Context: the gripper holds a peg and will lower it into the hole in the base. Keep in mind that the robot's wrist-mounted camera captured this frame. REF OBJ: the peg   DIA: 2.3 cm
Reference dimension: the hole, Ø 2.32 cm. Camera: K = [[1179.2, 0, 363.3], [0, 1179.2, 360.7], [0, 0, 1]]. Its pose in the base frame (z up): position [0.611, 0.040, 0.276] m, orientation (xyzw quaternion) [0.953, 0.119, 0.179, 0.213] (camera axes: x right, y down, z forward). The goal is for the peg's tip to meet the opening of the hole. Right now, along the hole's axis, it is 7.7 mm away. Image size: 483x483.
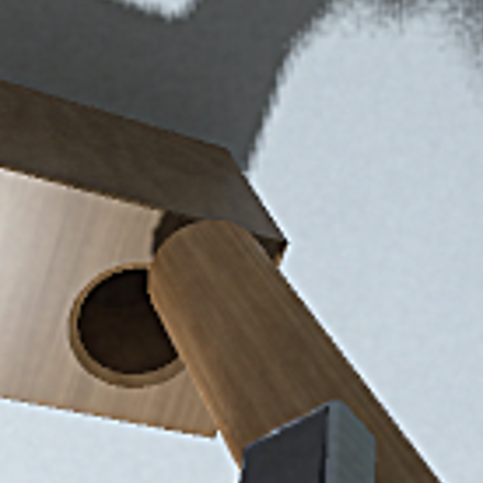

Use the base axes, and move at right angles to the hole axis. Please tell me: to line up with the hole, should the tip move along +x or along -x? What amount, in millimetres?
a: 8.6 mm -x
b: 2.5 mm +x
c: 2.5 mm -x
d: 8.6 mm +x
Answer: a

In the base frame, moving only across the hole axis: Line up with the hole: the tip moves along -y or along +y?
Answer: -y

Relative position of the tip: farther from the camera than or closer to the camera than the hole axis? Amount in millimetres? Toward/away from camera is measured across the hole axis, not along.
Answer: 8.6 mm closer

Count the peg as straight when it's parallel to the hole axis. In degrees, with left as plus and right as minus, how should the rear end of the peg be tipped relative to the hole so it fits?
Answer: +4°

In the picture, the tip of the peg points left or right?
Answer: left

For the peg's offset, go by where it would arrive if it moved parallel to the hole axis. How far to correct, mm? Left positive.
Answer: 15.8 mm

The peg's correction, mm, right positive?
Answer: -15.8 mm

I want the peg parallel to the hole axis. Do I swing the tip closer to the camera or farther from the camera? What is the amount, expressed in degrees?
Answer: 3 degrees farther

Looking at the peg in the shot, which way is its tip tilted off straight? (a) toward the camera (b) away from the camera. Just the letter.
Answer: a

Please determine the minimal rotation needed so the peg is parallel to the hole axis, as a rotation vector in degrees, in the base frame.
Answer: [0, -5, 0]

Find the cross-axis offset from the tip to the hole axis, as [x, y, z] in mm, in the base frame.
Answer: [-8.6, -15.8, 0.0]

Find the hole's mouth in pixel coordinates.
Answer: (138, 326)

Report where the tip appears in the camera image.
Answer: (208, 276)

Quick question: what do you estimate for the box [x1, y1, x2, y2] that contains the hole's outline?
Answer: [78, 272, 197, 379]

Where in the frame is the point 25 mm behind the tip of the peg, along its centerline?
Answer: (245, 336)

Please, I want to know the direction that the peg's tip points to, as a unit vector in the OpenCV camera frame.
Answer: [-0.36, -0.46, 0.81]

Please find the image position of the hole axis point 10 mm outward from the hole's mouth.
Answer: (145, 349)

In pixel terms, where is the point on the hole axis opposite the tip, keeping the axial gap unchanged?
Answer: (144, 344)

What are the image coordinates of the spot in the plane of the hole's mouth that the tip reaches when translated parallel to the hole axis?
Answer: (201, 261)
